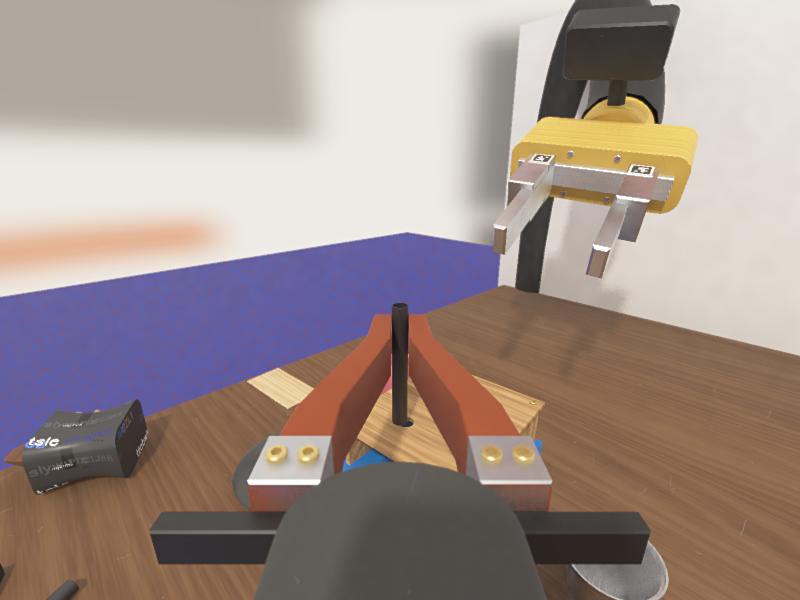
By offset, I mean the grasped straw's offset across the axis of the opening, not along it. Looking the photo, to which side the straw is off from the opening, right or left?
Left
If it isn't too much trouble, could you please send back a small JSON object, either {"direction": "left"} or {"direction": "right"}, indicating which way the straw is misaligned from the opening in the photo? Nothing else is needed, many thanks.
{"direction": "left"}
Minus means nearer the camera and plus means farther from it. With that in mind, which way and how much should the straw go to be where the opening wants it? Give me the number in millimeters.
+1.7 mm
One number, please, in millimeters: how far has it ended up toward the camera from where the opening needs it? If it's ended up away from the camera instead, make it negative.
+1.7 mm
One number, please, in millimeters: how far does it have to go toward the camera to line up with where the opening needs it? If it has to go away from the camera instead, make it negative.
-1.7 mm
